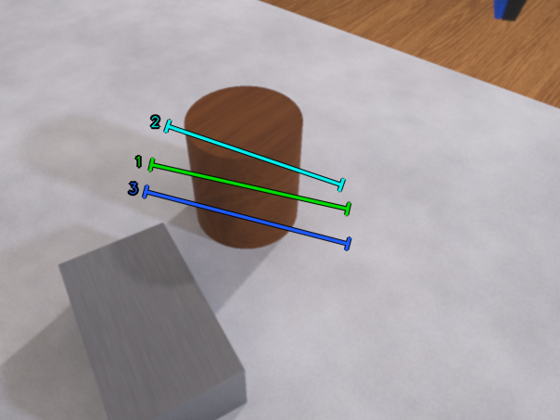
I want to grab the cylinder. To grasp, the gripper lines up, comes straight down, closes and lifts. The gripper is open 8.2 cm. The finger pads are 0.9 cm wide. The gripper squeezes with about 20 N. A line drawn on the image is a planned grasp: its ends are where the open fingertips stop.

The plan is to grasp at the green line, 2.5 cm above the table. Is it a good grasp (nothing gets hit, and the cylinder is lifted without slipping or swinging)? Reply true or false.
true
